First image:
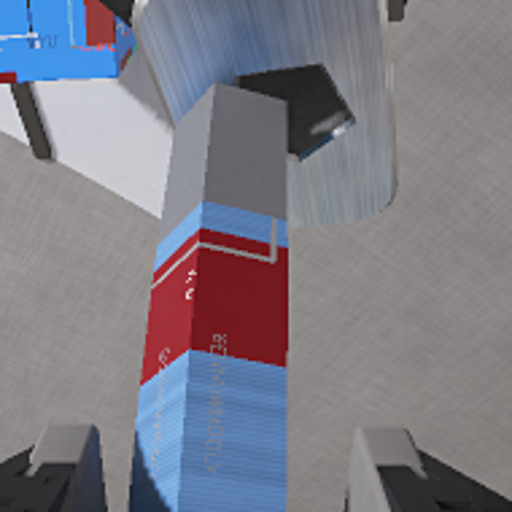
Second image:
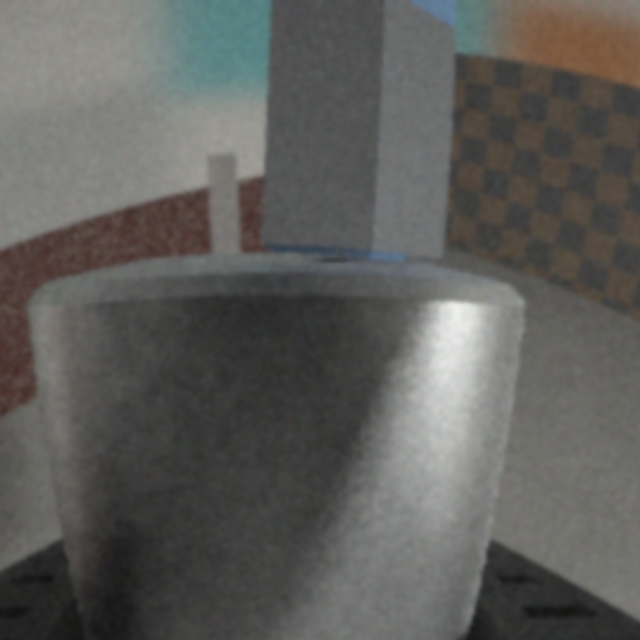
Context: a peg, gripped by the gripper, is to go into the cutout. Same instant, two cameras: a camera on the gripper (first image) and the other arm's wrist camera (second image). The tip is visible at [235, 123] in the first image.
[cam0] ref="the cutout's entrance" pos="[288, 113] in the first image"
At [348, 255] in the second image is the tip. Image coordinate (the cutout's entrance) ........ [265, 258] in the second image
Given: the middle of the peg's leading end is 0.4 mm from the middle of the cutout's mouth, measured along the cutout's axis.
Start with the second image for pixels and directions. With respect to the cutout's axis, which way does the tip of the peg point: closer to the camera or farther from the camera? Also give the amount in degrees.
0°
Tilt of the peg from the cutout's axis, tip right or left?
Left
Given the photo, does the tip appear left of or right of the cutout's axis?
Right
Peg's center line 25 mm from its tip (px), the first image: [226, 266]
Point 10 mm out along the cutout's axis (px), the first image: [291, 162]
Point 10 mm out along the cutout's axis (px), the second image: [264, 146]
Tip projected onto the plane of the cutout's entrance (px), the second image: [347, 260]
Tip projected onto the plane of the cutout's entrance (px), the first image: [235, 121]
